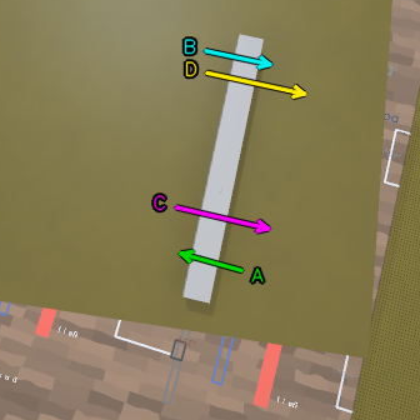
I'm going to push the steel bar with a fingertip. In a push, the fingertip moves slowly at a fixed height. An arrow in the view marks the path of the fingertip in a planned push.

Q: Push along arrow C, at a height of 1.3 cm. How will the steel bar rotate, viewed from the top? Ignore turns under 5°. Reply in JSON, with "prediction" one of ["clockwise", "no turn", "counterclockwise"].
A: {"prediction": "counterclockwise"}
